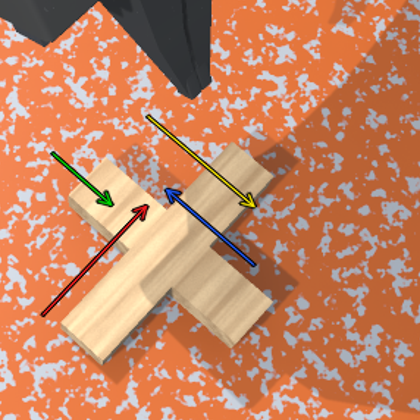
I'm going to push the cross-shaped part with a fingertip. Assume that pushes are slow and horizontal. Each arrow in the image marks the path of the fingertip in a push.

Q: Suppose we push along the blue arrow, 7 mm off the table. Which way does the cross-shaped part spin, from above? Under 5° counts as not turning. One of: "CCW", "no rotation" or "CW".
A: CCW
